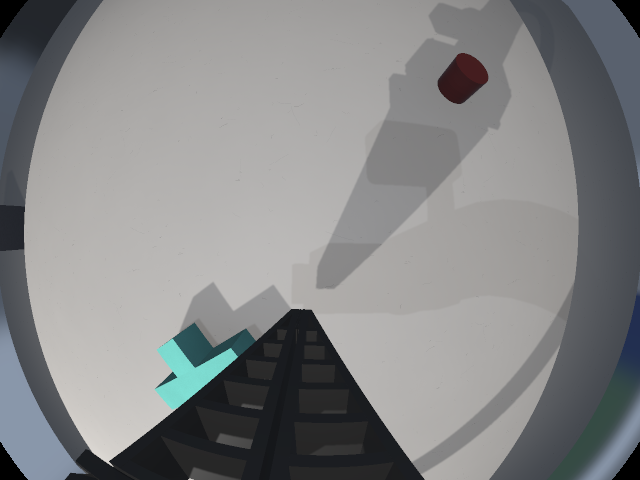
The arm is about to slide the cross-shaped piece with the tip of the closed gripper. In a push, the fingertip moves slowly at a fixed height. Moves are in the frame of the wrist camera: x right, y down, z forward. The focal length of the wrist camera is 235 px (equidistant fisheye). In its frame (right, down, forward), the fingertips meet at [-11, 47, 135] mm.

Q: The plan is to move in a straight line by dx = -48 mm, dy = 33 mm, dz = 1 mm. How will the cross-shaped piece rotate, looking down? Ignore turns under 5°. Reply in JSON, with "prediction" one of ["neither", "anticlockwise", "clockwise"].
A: {"prediction": "neither"}

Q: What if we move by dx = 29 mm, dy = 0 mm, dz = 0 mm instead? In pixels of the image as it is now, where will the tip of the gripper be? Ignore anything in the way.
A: [349, 319]

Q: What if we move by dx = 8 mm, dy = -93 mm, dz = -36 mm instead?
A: [313, 138]

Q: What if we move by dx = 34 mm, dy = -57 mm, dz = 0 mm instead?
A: [358, 224]

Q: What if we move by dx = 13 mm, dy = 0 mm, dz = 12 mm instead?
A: [323, 313]
